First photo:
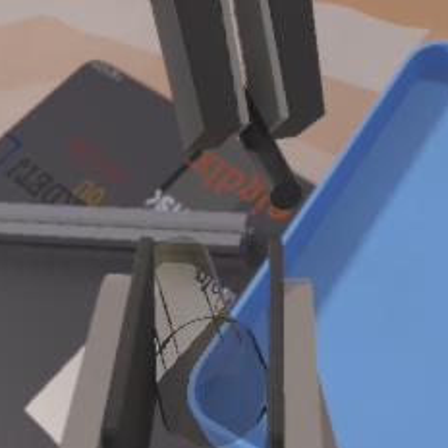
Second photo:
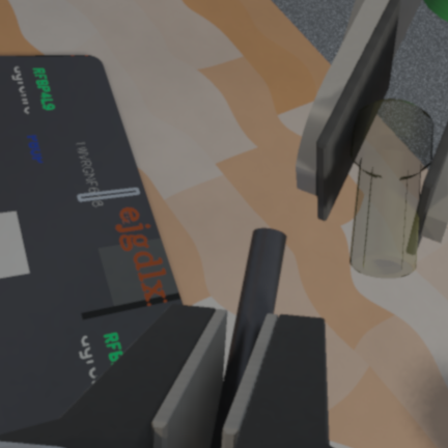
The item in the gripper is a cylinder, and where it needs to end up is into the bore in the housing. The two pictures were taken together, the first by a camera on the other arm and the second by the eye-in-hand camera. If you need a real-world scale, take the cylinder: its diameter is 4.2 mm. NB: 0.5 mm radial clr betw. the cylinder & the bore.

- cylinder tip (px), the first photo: (286, 195)
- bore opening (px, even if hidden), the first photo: (174, 266)
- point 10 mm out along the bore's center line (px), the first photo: (159, 219)
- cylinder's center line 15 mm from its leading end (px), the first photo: (255, 137)
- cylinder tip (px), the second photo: (269, 234)
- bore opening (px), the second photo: (382, 267)
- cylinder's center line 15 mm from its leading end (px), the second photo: (246, 359)
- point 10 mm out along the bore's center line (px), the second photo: (376, 342)
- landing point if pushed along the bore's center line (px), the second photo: (270, 233)
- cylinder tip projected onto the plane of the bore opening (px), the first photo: (286, 196)

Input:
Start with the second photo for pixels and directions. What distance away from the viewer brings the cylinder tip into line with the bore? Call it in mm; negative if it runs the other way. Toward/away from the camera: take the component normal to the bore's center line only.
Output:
6.8

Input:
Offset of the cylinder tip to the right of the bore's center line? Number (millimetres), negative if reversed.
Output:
-14.6

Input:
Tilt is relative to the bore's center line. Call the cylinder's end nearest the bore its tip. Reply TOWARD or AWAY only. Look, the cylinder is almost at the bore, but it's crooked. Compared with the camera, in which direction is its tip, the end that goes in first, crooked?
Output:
TOWARD

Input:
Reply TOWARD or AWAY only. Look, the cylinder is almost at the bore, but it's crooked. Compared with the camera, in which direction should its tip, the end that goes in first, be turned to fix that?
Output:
AWAY

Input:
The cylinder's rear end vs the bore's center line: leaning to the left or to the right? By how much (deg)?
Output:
left, 1 degree

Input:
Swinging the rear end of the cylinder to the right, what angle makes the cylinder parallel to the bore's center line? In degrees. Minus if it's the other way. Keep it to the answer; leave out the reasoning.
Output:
1

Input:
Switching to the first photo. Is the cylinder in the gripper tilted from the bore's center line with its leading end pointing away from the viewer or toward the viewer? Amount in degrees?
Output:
toward, 2 degrees
